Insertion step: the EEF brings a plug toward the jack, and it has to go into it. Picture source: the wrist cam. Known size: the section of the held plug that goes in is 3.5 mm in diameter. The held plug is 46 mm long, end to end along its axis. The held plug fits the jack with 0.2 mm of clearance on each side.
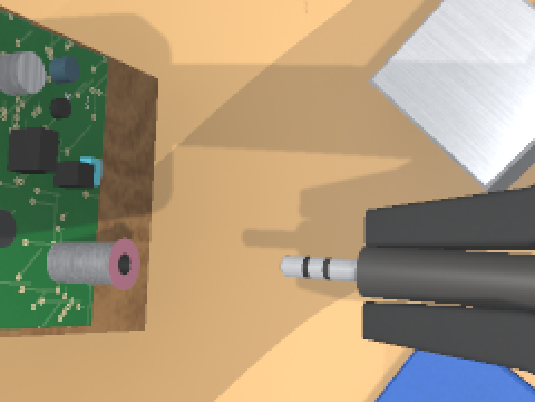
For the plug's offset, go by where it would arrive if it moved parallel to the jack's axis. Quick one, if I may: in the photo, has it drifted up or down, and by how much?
Up, 1 mm
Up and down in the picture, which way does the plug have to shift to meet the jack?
Down
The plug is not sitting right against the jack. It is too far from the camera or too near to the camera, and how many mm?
Too far from the camera, by 2 mm.
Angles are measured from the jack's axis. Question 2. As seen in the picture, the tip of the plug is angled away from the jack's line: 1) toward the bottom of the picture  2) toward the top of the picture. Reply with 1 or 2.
2
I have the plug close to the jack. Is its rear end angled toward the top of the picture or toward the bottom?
Bottom
